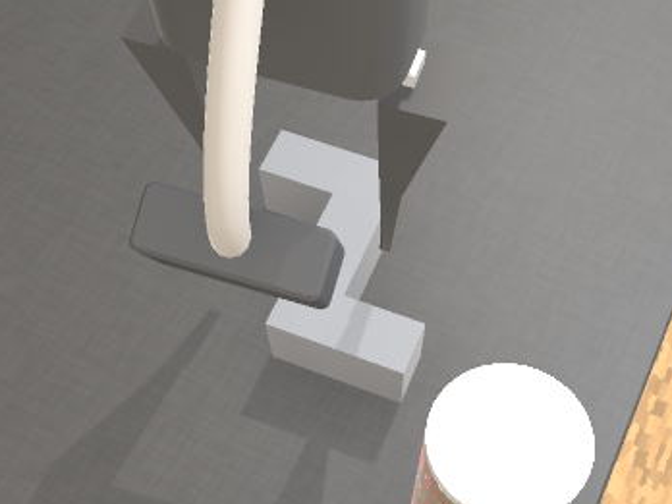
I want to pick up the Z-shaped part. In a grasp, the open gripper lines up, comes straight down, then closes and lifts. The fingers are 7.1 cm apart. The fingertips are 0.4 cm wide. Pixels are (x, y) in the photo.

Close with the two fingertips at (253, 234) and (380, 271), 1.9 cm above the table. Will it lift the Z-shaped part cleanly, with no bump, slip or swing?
Yes
